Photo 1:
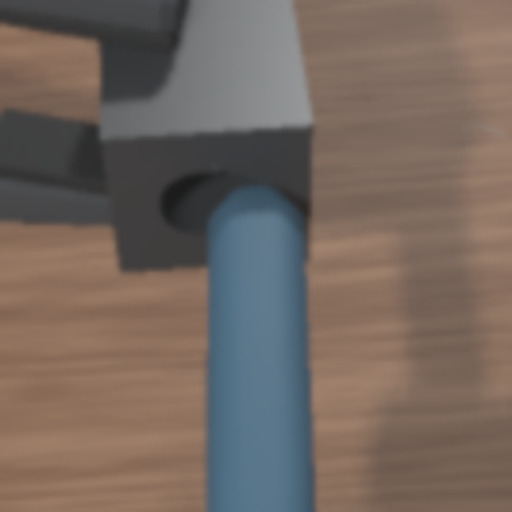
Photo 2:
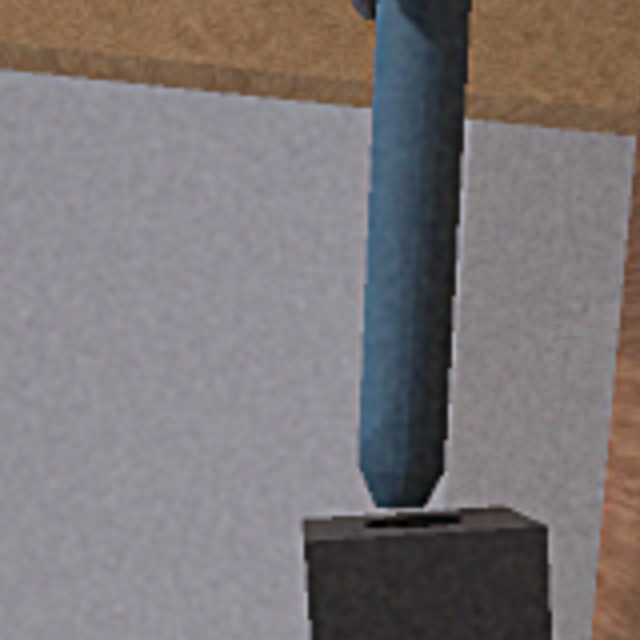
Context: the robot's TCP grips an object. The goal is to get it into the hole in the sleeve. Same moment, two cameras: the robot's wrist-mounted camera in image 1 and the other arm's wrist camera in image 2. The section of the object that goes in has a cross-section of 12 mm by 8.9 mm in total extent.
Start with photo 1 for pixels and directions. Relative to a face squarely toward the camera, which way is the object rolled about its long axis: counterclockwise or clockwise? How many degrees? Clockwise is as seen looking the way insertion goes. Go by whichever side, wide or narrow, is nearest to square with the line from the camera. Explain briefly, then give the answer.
Across its leading end, its midline runs from (227, 202) to (284, 201)
Square to the camera, that would run from (227, 202) to (284, 201)
So it's rolled about 0°
=> 0 degrees

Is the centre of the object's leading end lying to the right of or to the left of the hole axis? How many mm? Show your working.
Leading end at (256, 201), hole at (211, 203)
Gap along the axis ≈ 1.4 mm
Pushed straight in, it lands at (255, 194)
Its miss has a component of 44.8 px right
Scale that way ≈ 7.93 px/mm
Offset = 44.8 / 7.93 = 5.6 mm
=> Right, 5.6 mm

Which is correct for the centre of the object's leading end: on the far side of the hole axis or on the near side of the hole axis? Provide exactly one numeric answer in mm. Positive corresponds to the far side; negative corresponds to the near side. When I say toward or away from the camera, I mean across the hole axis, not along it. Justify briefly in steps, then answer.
Photo 1: leading end at (256, 201), hole at (211, 203)
Photo 2: leading end at (399, 505), hole at (414, 522)
Let g be the gap along the axis, d the offset away from photo 1's camera, and s the offset to the right in photo 1
s ≈ 5.7 mm
In photo 1 it looks 0.3 mm out along the axis: 0.67 g + 0.74 d - 0.02 s = 0.3
In photo 2 it looks 1.8 mm out along the axis: 1.0 g + 0.01 d + 0.09 s = 1.8
Solving: g = 1.3 mm, d = -0.6 mm
=> -0.6

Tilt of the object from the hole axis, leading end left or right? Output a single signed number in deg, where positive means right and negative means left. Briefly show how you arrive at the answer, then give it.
Leading end at (256, 201)
30 mm back along its center line: (259, 403)
If it were straight, that would be at (278, 385)
The difference has a component of 20.6 px left
At about 8.91 px/mm, that's 20.6 / 8.91 = 2.3 mm
Its back end leans asin(2.3 / 30) = 4° that way, so its leading end points right
=> 4

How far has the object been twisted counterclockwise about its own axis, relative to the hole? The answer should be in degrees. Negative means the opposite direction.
0

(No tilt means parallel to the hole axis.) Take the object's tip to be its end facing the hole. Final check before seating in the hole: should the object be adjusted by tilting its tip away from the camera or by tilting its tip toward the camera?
It should be adjusted by tilting its tip 6° away from the camera.

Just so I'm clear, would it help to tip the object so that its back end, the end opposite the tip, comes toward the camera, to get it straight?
Yes
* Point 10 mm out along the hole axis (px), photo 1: (216, 259)
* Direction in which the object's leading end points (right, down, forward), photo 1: [-0.01, -0.86, 0.52]
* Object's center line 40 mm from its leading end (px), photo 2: (418, 101)
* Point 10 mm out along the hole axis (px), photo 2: (408, 421)
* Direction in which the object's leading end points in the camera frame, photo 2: [-0.06, 0.98, 0.21]
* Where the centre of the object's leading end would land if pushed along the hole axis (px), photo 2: (399, 518)
